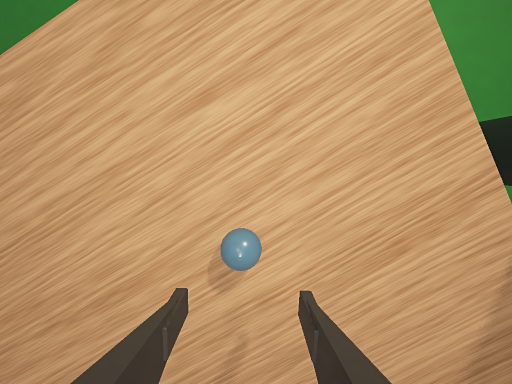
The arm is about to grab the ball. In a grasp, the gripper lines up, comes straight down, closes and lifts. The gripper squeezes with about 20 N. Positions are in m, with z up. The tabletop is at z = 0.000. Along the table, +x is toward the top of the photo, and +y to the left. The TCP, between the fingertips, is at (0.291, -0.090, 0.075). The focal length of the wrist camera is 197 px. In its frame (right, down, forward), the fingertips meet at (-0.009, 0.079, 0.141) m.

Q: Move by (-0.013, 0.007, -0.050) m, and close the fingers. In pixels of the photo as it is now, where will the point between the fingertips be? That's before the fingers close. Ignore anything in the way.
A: (239, 278)

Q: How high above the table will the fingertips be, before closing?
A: 0.025 m

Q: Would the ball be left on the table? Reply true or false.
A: true

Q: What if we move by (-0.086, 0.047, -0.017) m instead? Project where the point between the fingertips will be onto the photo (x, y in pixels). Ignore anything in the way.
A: (190, 380)

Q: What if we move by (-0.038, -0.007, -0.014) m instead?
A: (254, 332)

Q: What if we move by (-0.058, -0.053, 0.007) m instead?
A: (317, 381)

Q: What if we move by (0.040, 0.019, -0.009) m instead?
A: (217, 244)
